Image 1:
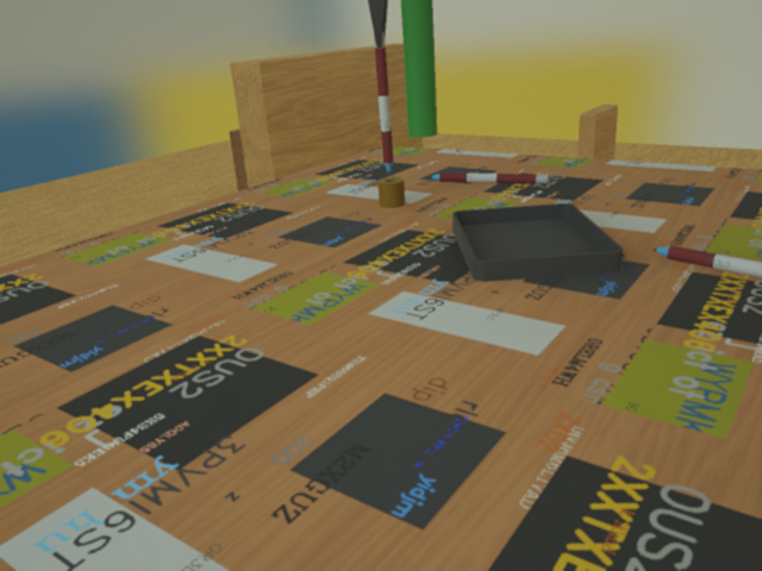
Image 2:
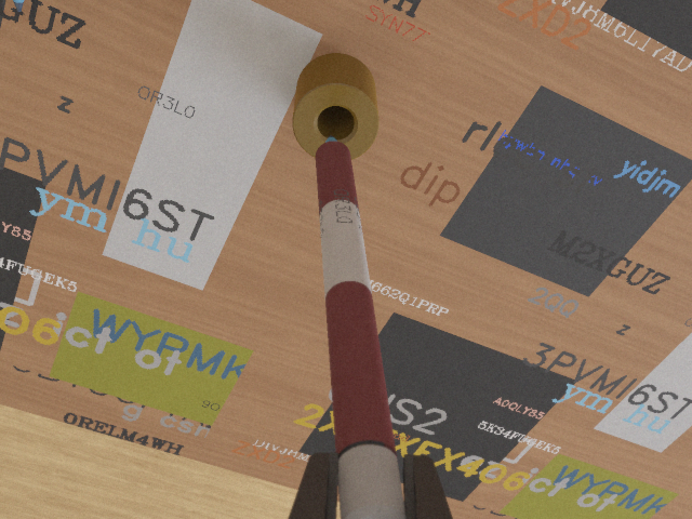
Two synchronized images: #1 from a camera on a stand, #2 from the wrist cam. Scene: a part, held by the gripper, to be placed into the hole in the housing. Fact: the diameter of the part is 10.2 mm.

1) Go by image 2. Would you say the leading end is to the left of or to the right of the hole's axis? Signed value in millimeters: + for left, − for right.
1
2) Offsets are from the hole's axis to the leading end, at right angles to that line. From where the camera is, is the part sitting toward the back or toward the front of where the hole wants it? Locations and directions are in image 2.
back
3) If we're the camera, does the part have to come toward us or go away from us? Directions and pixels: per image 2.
toward us
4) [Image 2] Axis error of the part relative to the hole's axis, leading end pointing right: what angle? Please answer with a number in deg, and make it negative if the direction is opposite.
-3
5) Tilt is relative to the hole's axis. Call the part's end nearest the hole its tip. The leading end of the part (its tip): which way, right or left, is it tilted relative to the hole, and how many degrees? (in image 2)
Left, 3°
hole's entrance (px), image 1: (390, 180)
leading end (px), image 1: (389, 174)
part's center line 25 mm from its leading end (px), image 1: (387, 149)
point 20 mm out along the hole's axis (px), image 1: (389, 160)
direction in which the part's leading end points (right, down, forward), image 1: [0.07, 0.90, 0.44]
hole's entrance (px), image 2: (335, 124)
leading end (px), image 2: (330, 136)
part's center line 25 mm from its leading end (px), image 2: (335, 178)
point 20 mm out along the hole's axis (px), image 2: (335, 155)
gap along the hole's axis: 6 mm
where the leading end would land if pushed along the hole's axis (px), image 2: (330, 128)
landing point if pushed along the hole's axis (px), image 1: (389, 180)
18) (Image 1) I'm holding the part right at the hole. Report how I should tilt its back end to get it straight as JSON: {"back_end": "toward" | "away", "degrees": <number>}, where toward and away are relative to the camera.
{"back_end": "away", "degrees": 3}
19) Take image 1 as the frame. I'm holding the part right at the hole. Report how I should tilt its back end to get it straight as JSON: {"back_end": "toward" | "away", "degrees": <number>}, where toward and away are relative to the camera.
{"back_end": "away", "degrees": 3}
